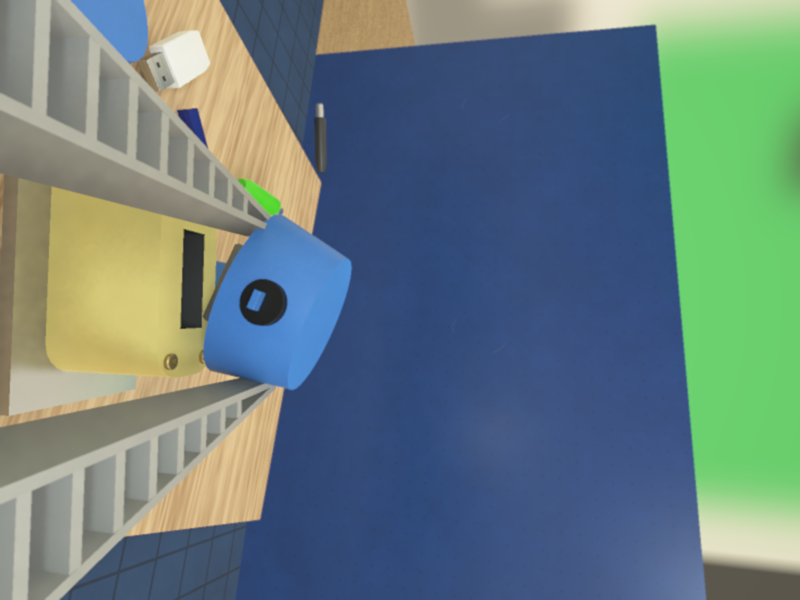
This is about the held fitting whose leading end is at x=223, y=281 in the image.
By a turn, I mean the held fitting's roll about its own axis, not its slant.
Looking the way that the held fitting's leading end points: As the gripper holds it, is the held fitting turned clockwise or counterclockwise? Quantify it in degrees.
6 degrees clockwise
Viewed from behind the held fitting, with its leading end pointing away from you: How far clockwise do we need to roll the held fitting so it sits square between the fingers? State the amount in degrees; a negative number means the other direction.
-6
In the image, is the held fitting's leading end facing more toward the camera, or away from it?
Away
